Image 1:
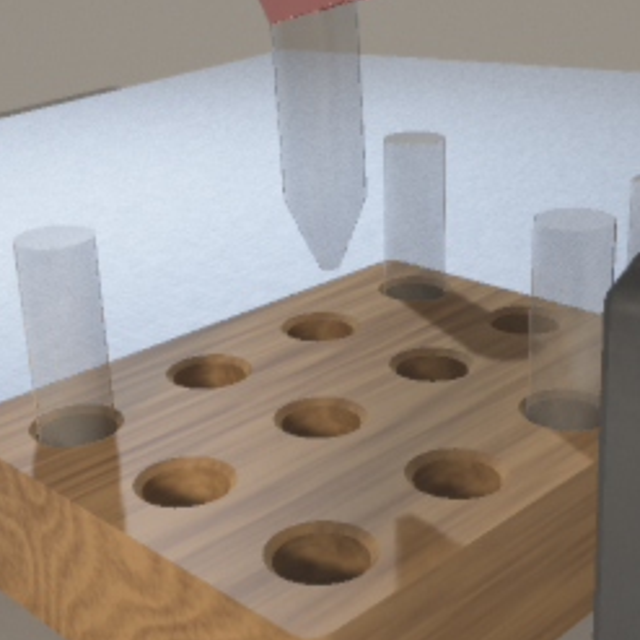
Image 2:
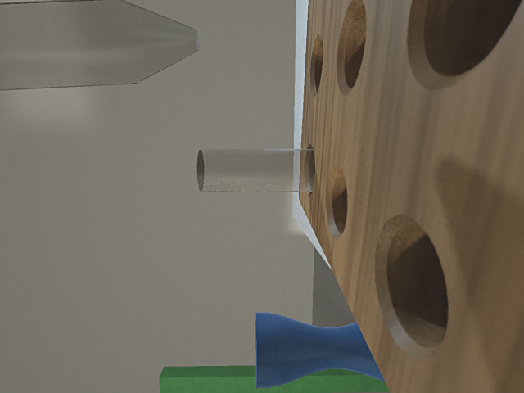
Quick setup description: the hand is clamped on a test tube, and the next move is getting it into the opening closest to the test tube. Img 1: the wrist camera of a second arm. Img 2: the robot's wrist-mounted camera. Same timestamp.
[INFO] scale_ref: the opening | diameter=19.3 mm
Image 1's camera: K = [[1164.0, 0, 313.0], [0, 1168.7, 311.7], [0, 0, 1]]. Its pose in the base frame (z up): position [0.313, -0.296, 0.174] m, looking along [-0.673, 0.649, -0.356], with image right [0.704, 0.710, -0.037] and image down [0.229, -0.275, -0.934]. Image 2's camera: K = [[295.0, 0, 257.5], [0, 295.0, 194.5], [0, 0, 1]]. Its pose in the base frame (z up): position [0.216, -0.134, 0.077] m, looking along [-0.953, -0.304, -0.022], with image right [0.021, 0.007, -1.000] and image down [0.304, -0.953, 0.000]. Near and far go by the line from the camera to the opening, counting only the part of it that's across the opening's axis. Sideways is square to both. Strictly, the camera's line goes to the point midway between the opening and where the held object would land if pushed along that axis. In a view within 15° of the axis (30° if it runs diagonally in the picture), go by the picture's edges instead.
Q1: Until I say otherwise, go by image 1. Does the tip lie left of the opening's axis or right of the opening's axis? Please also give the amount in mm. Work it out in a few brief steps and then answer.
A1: Tip at (329, 267), opening at (320, 416)
Gap along the axis ≈ 38.3 mm
Pushed straight in, it lands at (334, 419)
Its miss has a component of 14.0 px right
Scale that way ≈ 4.18 px/mm
Offset = 14.0 / 4.18 = 3.3 mm
Answer: Right, 3.3 mm
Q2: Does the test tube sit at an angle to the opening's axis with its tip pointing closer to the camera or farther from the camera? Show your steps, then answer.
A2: If it were straight, the test tube would be seen about 71° from end-on
It's seen about 68° from end-on
Its back end leans 71 - 68 = 3° closer to the camera, so its tip points farther from the camera
Answer: Farther
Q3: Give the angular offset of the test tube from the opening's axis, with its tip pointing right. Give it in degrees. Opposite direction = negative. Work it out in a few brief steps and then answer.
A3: Tip at (329, 267)
50 mm back along its center line: (315, 44)
If it were straight, that would be at (322, 42)
The difference has a component of 6.8 px left
At about 4.75 px/mm, that's 6.8 / 4.75 = 1.4 mm
Its back end leans asin(1.4 / 50) = 2° that way, so its tip points right
Answer: 2
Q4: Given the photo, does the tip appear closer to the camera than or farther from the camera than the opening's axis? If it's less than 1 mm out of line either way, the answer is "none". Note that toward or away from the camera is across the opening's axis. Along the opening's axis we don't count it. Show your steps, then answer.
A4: Image 1: tip at (329, 267), opening at (320, 416)
Image 2: tip at (197, 40), opening at (349, 49)
Let g be the gap along the axis, d the offset away from image 1's camera, and s the offset to the right in image 1
s ≈ 3.3 mm
In image 1 it looks 33.6 mm out along the axis: 0.9 g + 0.44 d = 33.6
In image 2 it looks -1.6 mm across the axis (down is positive): -0.58 d - 0.81 s = -1.6
Solving: g = 38.2 mm, d = -1.8 mm
Answer: Closer
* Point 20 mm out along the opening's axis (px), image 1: (317, 339)
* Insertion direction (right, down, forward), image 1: [0.04, 0.93, 0.36]
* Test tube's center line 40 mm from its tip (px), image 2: (30, 47)
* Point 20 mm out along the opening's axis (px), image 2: (271, 48)
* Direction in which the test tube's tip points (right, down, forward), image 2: [1.00, -0.06, 0.02]
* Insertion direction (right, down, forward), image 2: [1.00, 0.00, 0.02]
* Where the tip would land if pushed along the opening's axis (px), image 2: (354, 41)
